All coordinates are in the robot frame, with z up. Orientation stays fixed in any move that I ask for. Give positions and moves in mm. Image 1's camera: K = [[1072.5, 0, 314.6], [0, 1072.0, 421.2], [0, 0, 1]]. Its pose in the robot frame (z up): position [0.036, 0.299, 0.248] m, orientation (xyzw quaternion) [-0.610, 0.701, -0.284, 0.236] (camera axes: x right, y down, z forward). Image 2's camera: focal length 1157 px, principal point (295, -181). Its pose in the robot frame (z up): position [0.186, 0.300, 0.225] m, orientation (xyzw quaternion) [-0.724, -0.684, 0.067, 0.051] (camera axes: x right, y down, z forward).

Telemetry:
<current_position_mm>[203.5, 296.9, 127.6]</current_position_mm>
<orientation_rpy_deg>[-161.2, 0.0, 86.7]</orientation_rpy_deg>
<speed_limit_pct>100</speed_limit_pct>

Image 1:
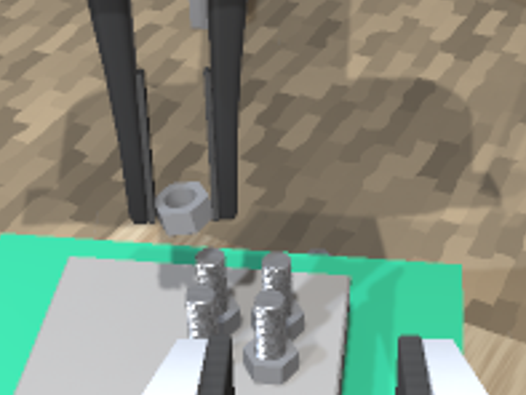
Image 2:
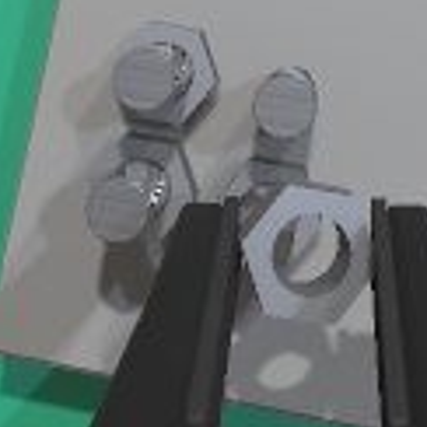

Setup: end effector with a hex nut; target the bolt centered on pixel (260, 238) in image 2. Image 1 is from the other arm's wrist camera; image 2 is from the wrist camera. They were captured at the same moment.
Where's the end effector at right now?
[203.5, 296.9, 127.6]
